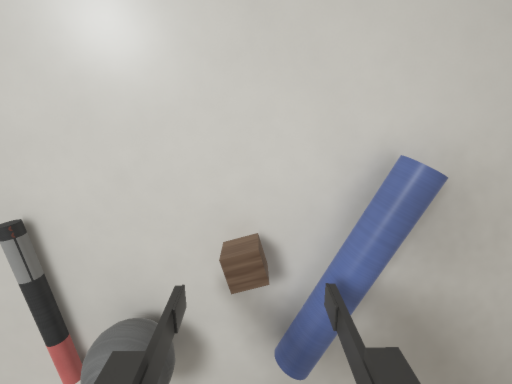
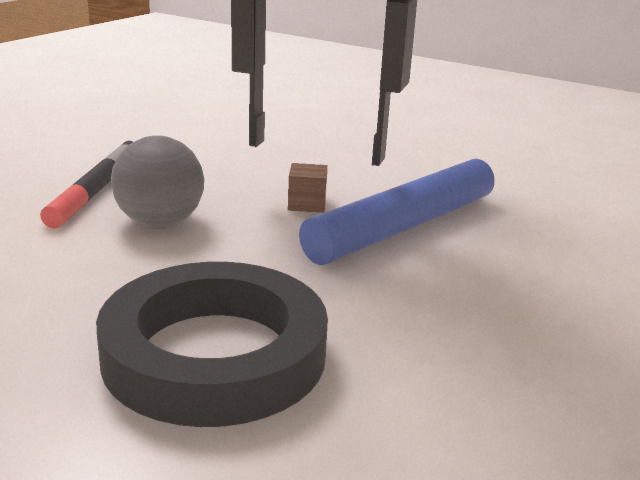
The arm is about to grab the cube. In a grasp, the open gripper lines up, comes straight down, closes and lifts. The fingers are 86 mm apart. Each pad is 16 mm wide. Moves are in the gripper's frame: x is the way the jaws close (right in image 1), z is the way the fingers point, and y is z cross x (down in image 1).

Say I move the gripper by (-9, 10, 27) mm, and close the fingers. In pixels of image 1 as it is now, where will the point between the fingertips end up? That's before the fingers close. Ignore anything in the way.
(243, 284)

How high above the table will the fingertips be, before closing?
17 mm

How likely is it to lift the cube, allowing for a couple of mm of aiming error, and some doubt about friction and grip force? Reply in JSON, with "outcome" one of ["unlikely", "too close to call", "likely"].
{"outcome": "too close to call"}
